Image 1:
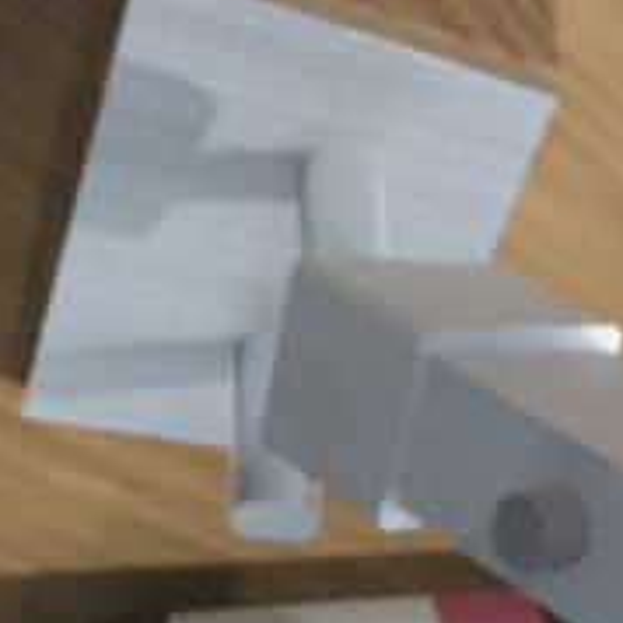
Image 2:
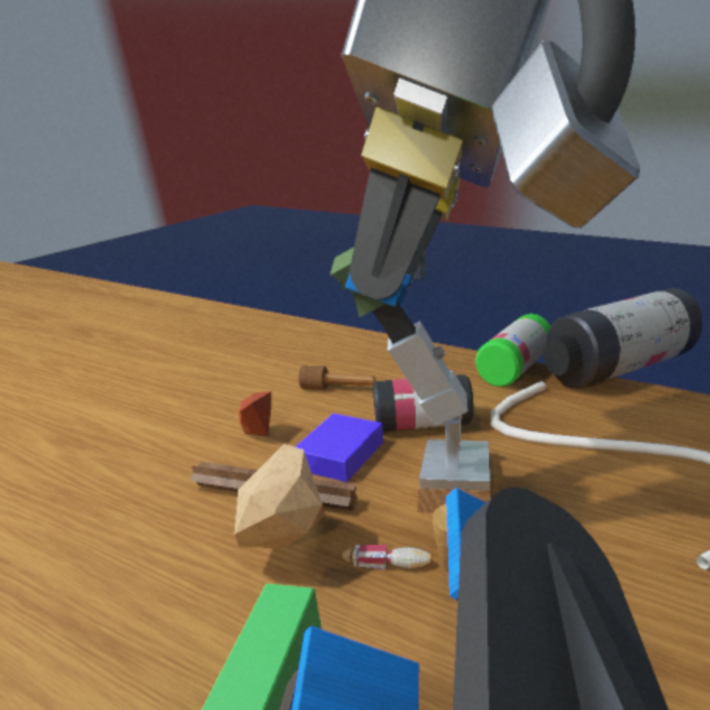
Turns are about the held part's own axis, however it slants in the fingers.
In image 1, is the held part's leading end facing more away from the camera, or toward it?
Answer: Away

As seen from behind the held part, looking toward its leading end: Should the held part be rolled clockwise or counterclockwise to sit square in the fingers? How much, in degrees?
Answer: Counterclockwise, 14°
